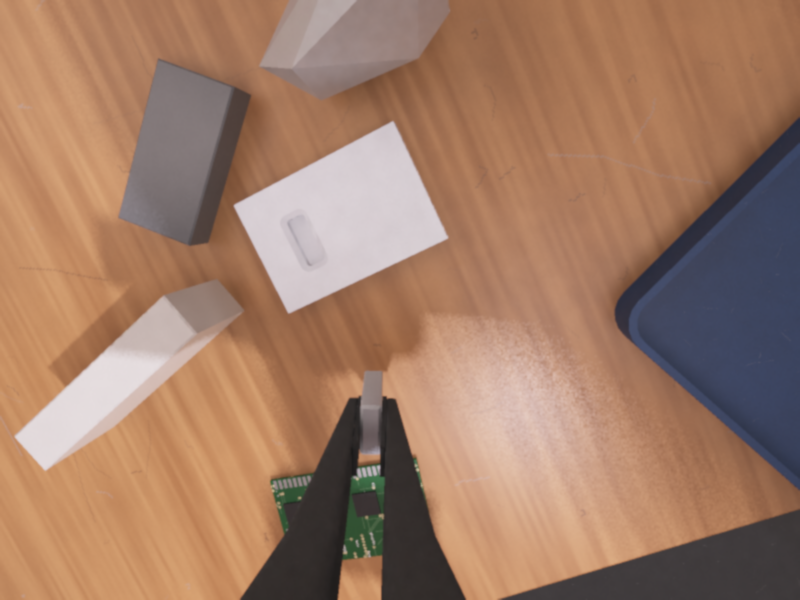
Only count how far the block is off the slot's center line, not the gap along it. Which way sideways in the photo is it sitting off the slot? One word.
right
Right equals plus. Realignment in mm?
-25.7 mm
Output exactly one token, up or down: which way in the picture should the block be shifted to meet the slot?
up
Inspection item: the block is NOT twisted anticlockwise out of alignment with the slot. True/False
True
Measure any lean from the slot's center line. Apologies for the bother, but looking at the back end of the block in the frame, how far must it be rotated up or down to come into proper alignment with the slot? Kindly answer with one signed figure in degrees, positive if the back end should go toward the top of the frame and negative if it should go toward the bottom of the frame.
+9°
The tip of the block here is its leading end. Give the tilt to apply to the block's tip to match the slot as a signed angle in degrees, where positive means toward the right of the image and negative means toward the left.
+7°
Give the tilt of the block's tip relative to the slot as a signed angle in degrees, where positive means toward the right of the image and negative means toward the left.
-7°
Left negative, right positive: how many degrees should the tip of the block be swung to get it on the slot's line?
7°
